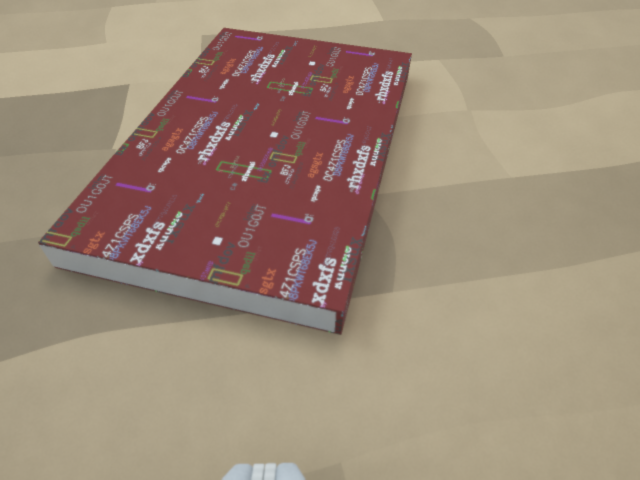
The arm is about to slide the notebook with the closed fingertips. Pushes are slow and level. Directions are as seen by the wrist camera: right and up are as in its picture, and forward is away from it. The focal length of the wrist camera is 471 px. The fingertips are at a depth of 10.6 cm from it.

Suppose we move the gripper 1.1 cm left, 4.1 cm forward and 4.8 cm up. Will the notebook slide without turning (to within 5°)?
Yes.

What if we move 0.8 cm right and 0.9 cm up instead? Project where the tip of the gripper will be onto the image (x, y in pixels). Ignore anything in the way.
(299, 431)

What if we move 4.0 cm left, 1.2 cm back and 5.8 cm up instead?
(57, 211)
